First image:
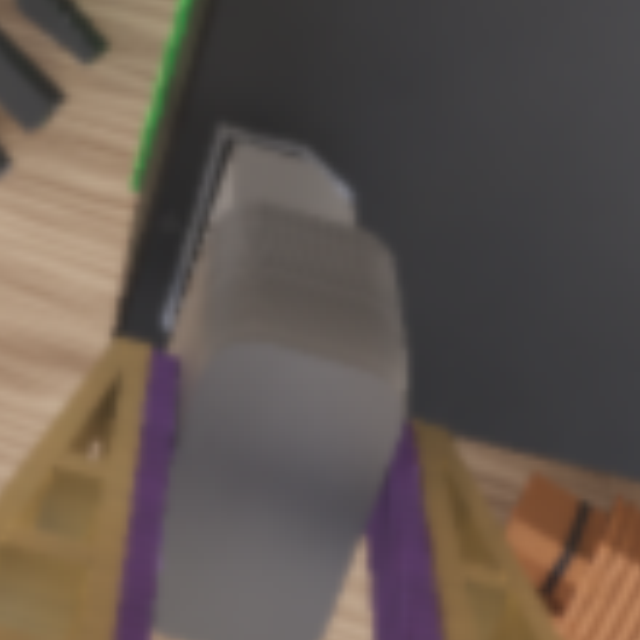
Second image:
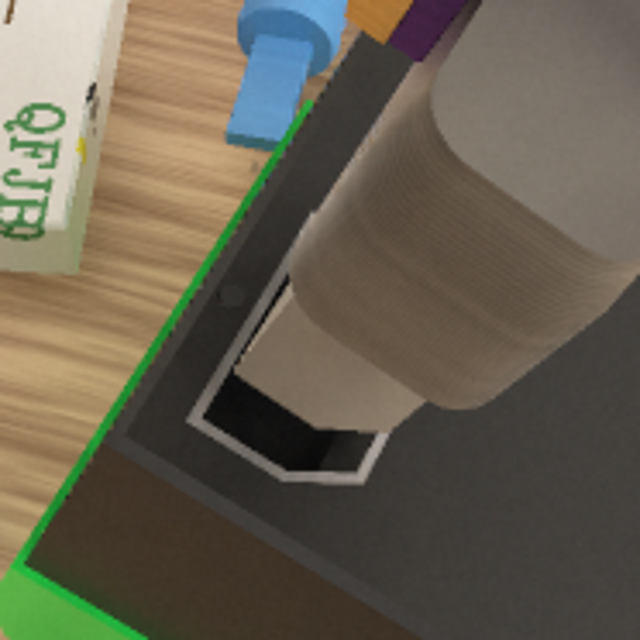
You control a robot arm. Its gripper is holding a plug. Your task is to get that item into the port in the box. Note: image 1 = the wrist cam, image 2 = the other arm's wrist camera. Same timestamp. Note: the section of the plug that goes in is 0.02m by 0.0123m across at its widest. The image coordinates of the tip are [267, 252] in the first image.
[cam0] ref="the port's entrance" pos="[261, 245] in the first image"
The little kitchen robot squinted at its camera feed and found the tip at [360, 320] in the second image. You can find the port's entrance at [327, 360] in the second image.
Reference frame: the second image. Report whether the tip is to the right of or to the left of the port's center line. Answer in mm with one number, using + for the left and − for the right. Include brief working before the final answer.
Tip at [360, 320], port at [327, 360]
Gap along the axis ≈ 4.9 mm
Pushed straight in, it lands at [339, 343]
Its miss has a component of 11.3 px to the right
Scale that way ≈ 11.92 px/mm
Offset = 11.3 / 11.92 = 0.9 mm
Answer: -0.9
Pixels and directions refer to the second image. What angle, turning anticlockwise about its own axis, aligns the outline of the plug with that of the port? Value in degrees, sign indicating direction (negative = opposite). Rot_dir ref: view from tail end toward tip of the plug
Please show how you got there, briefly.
Across its tip, its midline runs from [294, 275] to [425, 364]
Matched to the port, that would run from [293, 276] to [426, 362]
So it's rolled about 2° clockwise
Answer: +2
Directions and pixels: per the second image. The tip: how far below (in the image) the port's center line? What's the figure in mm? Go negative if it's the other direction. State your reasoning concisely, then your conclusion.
Tip at [360, 320], port at [327, 360]
Gap along the axis ≈ 4.9 mm
Pushed straight in, it lands at [339, 343]
Its miss has a component of 18.6 px toward the top of the picture
Scale that way ≈ 11.57 px/mm
Offset = 18.6 / 11.57 = 1.6 mm
Answer: -1.6
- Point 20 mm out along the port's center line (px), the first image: [259, 354]
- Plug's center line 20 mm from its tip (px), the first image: [266, 366]
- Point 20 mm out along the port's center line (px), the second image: [427, 254]
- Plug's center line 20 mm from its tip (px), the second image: [470, 203]
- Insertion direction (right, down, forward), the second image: [-0.35, 0.34, 0.87]
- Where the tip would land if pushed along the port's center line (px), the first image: [267, 228]
